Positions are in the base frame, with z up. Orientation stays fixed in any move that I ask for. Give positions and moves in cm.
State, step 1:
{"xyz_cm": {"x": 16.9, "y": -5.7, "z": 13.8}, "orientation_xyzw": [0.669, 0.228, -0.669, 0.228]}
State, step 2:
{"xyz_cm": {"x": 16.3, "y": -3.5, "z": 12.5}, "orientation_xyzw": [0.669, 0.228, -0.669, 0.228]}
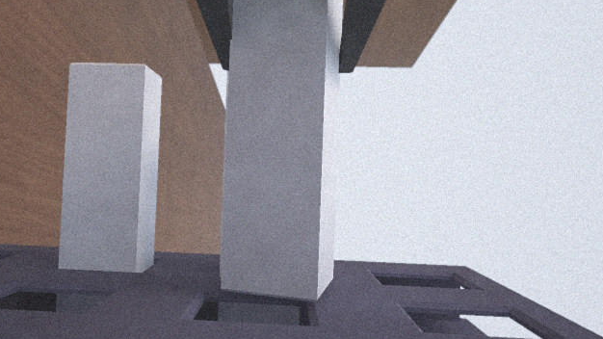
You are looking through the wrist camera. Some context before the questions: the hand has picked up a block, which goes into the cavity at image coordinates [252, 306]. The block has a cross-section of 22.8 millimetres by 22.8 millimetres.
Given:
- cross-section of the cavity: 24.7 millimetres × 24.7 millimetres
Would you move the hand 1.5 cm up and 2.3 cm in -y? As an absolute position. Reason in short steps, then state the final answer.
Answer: Now at {"x": 16.3, "y": -3.5, "z": 12.5}
Move by {"x": 0.0, "y": -2.3, "z": 1.5}
x: 16.3 + 0.0 = 16.3
y: -3.5 - 2.3 = -5.8
z: 12.5 + 1.5 = 14.0
Answer: {"x": 16.3, "y": -5.8, "z": 14.0}
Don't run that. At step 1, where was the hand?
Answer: {"x": 16.9, "y": -5.7, "z": 13.8}
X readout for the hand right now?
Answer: 16.3
